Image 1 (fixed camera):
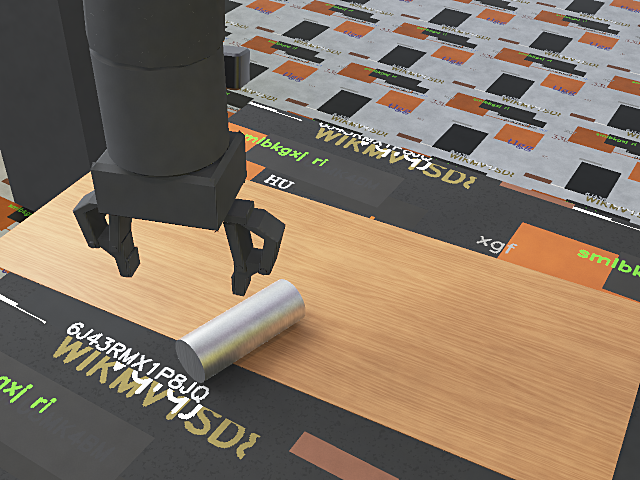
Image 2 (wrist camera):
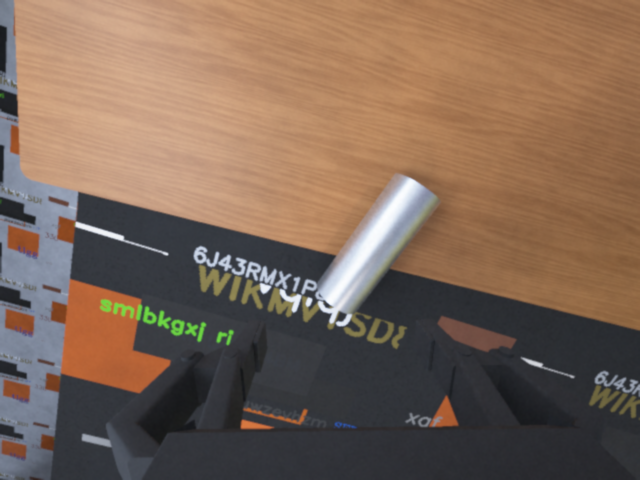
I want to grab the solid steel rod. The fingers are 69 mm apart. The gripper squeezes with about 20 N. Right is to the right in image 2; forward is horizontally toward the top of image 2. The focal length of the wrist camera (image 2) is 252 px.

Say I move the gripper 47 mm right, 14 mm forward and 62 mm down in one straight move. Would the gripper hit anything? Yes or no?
Yes

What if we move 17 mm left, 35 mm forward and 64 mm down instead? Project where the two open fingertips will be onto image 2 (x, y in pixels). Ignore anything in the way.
[257, 231] and [359, 231]

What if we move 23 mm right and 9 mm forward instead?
[317, 317] and [467, 316]

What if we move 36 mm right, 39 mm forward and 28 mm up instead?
[353, 281] and [567, 279]

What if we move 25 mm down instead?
[275, 307] and [397, 305]
